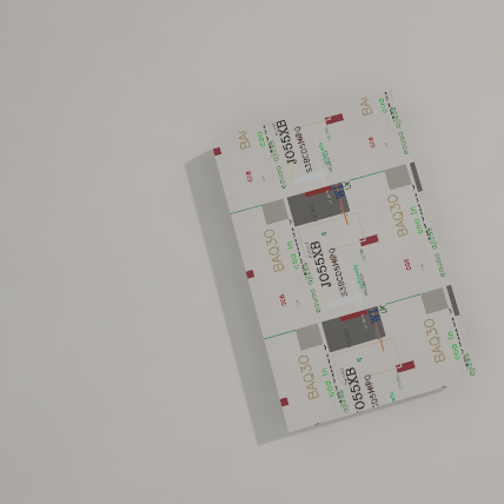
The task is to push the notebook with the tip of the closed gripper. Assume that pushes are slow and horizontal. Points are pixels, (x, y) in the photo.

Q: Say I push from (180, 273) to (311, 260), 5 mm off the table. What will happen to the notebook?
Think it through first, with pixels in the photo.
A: In the photo, it goes mostly right.
The center of mass is at (342, 256).
The push's line passes through the center of mass.
Pushing right, through the center of mass, slides it with almost no turn.
Answer: It slides along with almost no turn.
